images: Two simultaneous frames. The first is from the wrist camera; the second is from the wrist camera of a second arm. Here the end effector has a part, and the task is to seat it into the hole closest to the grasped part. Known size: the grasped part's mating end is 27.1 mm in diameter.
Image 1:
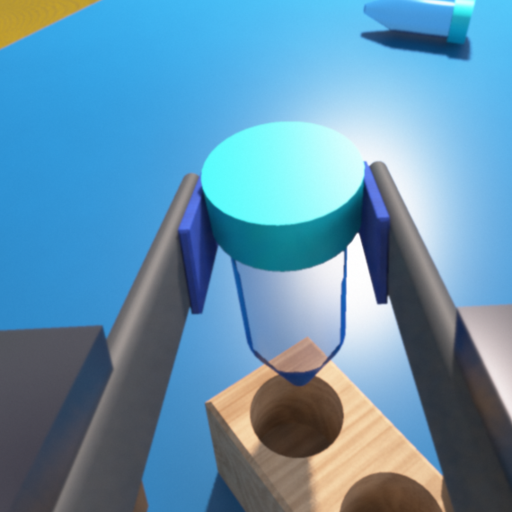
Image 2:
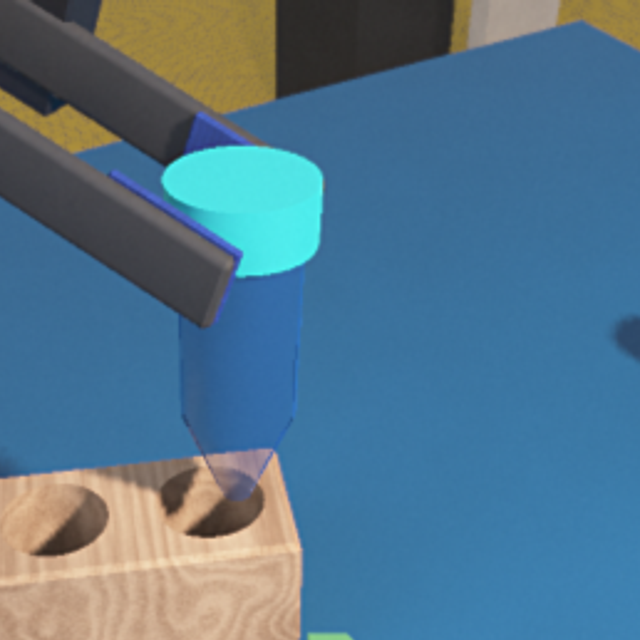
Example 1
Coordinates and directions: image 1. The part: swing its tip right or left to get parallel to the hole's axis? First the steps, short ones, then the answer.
Tip at (299, 376)
50 mm back along its center line: (290, 265)
If it were straight, that would be at (305, 265)
The difference has a component of 15.0 px left
At about 4.22 px/mm, that's 15.0 / 4.22 = 3.6 mm
Its top leans asin(3.6 / 50) = 4° that way, so its tip points right
Answer: left
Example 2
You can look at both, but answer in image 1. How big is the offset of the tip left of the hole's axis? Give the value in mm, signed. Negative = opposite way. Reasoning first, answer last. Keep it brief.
Tip at (299, 376), hole at (296, 412)
Gap along the axis ≈ 6.5 mm
Pushed straight in, it lands at (298, 387)
Its miss has a component of 0.8 px right
Scale that way ≈ 3.29 px/mm
Offset = 0.8 / 3.29 = 0.2 mm
Answer: -0.2
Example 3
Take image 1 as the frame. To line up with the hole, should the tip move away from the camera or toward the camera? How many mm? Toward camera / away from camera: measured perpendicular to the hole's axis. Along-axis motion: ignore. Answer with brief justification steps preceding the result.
Image 1: tip at (299, 376), hole at (296, 412)
Image 2: tip at (236, 493), hole at (209, 500)
Let g be the gap along the axis, d the offset away from image 1's camera, and s the offset to the right in image 1
s ≈ 0.3 mm
In image 1 it looks 10.5 mm out along the axis: 0.46 g + 0.89 d = 10.5
In image 2 it looks 1.6 mm out along the axis: 0.76 g - 0.38 d - 0.53 s = 1.6
Solving: g = 6.5 mm, d = 8.4 mm
Answer: toward, 8.4 mm
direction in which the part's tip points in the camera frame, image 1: [0.08, 0.68, 0.73]
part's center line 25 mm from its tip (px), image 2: (238, 407)
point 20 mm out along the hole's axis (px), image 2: (206, 438)
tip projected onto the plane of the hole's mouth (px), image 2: (237, 512)
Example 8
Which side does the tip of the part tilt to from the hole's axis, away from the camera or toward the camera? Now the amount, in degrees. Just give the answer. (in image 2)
toward, 3°
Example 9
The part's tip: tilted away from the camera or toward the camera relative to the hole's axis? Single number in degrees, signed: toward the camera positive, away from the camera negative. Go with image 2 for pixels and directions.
3
